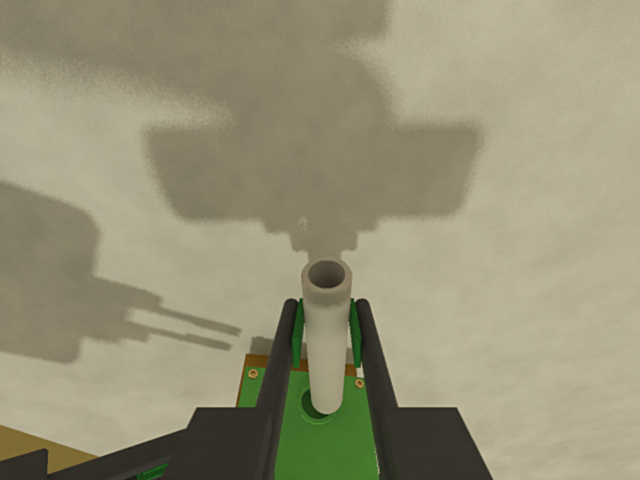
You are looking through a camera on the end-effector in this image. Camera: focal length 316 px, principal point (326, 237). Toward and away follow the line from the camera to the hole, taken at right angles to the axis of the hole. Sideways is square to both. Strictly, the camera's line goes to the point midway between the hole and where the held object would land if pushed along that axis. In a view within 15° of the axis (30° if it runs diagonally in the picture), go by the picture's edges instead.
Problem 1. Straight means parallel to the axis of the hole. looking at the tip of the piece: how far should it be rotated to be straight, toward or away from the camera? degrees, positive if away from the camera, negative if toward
-11.1°

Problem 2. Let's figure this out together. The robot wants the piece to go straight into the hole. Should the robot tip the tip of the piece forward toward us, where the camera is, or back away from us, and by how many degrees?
Forward toward us, 11.1 degrees.

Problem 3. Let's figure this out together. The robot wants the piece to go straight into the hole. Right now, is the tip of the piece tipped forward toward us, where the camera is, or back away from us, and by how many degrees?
Back away from us, 11.1 degrees.

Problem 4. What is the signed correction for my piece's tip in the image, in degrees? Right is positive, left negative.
-9.2°

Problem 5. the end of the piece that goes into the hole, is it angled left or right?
right

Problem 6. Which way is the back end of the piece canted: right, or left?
It's canted left.

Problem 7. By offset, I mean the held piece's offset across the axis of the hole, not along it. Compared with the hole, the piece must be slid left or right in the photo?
Left

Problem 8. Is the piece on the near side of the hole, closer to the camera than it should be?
No
